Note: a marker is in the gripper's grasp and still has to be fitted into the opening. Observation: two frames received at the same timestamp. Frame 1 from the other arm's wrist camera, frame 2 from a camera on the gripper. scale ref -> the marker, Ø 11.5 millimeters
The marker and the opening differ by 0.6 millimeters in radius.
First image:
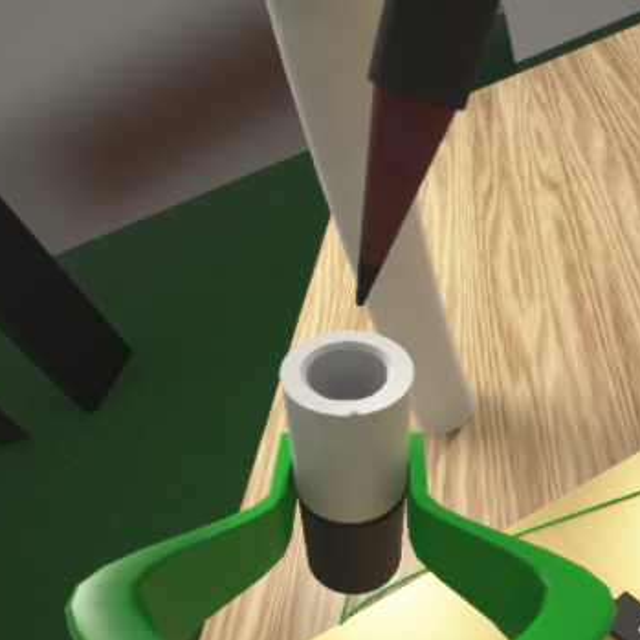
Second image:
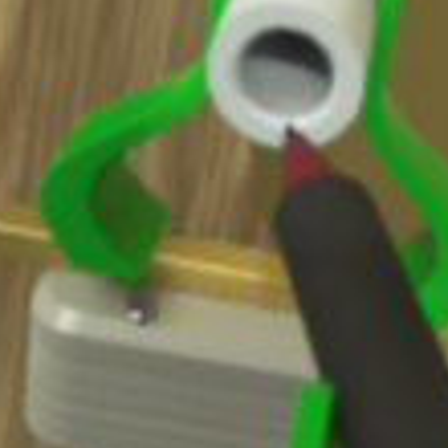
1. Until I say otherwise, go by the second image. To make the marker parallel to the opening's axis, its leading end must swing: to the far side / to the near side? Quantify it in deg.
near side, 9°

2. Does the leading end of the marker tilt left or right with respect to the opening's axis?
left

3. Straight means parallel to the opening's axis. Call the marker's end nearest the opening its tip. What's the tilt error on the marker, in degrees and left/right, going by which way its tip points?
14° left
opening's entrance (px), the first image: (346, 369)
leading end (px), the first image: (359, 304)
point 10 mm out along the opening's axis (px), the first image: (344, 314)
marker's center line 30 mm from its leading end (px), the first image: (427, 53)
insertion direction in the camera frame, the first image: [0.00, 0.70, 0.72]
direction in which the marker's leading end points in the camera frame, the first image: [-0.26, 0.76, 0.60]
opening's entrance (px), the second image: (285, 78)
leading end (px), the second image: (289, 126)
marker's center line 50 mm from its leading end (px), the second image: (369, 334)
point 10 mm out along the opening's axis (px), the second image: (275, 113)
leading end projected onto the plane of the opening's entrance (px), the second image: (300, 84)
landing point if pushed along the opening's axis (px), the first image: (360, 371)

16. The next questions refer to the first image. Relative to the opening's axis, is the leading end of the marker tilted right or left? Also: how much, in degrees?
left, 15°

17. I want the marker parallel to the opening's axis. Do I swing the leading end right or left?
right

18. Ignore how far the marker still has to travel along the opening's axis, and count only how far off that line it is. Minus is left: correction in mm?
-2.1 mm

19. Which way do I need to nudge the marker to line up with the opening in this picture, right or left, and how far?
Left, 2.1 mm
